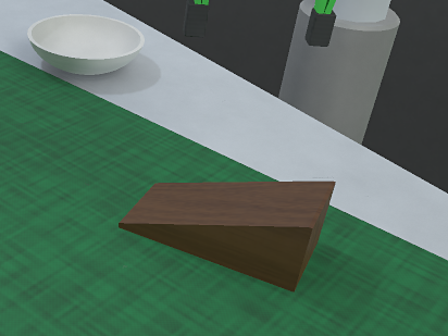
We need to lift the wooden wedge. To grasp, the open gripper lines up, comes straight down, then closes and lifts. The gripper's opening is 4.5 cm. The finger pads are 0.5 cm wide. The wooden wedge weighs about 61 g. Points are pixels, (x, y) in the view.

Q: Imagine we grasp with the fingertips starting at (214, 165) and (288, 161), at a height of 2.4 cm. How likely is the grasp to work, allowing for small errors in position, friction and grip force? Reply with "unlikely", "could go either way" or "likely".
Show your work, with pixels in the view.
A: Way in: clear.
Between the pads: nothing. They close 1.7 cm to the side of it.
Answer: unlikely
